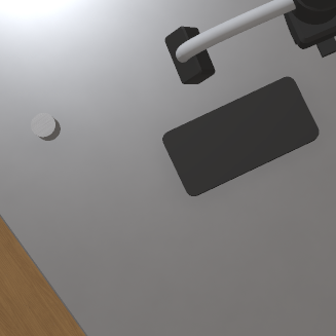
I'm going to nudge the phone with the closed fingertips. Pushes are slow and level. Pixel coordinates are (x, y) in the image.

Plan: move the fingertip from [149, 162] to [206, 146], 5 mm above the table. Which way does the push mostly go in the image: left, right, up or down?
right

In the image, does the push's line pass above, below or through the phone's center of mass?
Through it

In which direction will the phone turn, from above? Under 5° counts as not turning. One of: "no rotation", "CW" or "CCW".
no rotation
